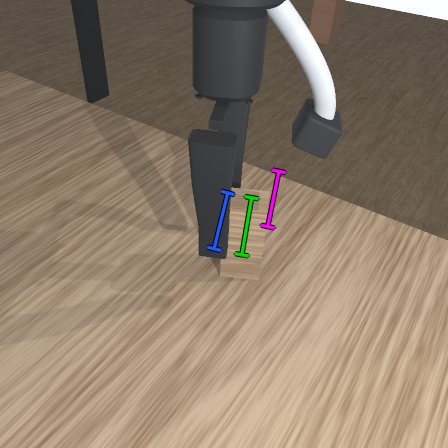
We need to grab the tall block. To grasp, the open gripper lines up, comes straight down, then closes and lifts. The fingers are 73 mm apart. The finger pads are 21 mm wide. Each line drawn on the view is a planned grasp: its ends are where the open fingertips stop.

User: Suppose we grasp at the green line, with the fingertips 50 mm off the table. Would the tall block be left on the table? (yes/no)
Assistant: no
